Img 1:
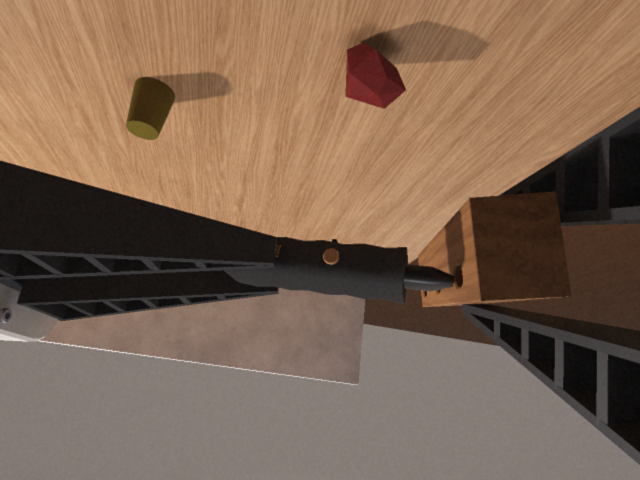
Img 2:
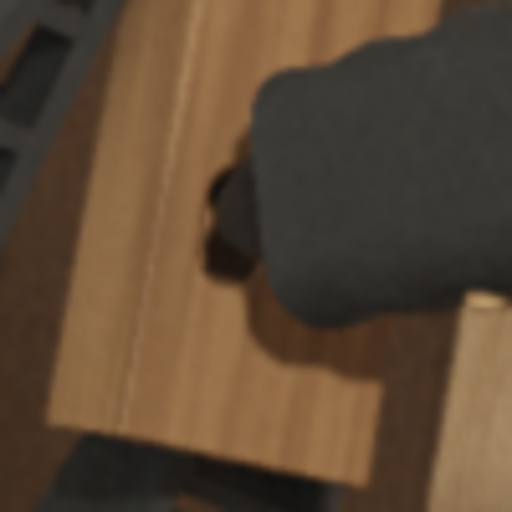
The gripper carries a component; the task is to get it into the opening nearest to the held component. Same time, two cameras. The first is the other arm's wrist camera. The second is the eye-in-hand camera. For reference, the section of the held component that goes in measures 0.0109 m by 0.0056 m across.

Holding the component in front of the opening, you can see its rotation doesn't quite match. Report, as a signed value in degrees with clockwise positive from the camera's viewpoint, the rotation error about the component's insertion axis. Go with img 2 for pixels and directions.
-14 degrees

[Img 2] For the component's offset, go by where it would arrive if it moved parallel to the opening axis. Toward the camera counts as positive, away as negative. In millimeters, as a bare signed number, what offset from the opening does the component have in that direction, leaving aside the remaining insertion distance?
1.2

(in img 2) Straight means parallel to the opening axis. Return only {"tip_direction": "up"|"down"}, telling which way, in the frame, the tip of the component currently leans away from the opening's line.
{"tip_direction": "down"}

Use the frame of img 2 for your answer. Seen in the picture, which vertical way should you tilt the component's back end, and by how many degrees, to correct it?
Down, 5°

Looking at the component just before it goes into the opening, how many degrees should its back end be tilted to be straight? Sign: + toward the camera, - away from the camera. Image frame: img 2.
+12°

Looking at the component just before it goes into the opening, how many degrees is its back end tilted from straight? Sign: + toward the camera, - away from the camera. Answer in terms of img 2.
-12°

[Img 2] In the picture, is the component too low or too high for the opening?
It's too high in the picture.

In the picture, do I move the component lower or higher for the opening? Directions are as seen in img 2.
Move it lower in the picture.
